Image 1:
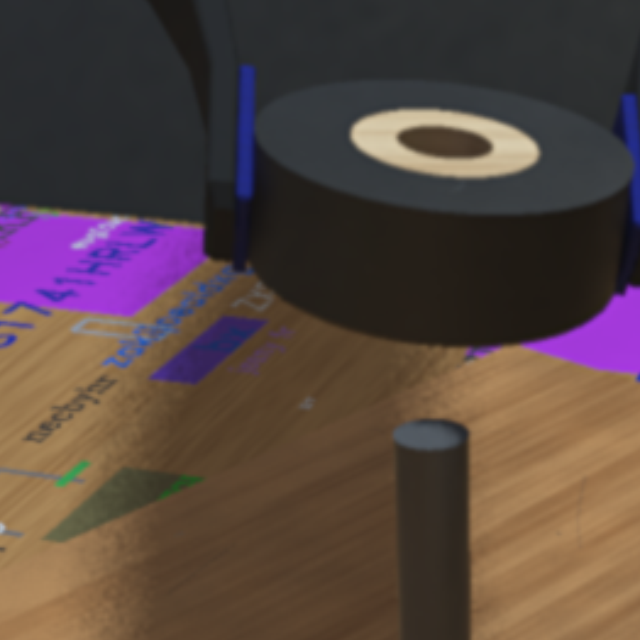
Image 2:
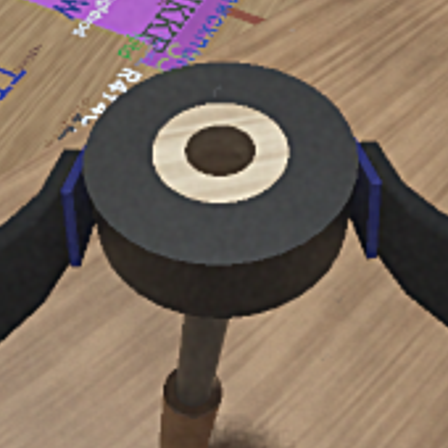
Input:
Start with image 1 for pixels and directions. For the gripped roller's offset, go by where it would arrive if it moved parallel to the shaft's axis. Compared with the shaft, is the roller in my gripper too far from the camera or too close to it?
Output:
It's too close to the camera.

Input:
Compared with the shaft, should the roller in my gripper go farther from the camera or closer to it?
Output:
It should go farther from the camera.

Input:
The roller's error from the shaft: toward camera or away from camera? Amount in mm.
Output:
Toward camera, 2.6 mm.

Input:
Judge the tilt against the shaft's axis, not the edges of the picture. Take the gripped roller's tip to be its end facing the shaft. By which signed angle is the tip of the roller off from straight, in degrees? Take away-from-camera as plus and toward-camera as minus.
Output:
+3°

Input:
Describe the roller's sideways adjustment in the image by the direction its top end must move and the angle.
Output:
Left, 7°

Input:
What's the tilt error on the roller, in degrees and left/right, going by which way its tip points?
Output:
7° left

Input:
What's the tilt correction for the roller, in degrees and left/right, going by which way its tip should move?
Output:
7° right
